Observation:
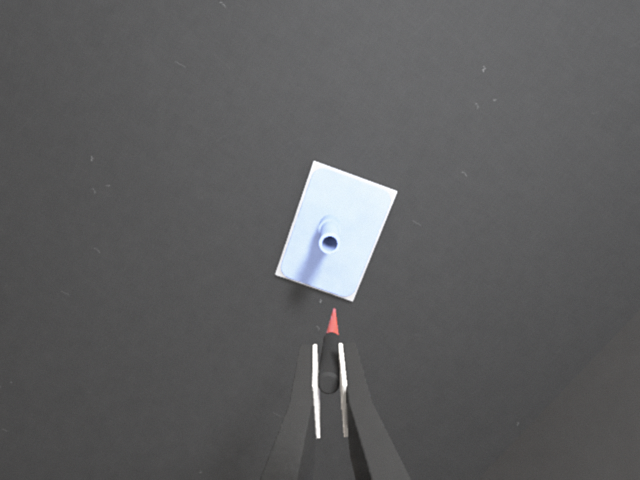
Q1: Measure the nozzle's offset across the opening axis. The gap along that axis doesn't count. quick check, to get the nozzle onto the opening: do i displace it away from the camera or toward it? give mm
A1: toward the camera, 34.3 mm

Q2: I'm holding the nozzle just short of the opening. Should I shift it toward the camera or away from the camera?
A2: I should shift it toward the camera.

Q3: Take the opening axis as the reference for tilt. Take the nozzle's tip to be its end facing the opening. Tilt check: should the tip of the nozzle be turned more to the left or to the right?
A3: left

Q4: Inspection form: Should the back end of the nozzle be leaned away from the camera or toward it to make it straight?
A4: The back end should be leaned 9° away from the camera.

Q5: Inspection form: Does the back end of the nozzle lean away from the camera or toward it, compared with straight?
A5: The back end leans 9° toward the camera.

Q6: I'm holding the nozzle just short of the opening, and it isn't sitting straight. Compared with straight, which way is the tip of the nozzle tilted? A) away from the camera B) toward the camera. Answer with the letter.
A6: A

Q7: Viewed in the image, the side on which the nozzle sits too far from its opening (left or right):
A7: Right

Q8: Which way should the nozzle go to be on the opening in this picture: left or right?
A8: left
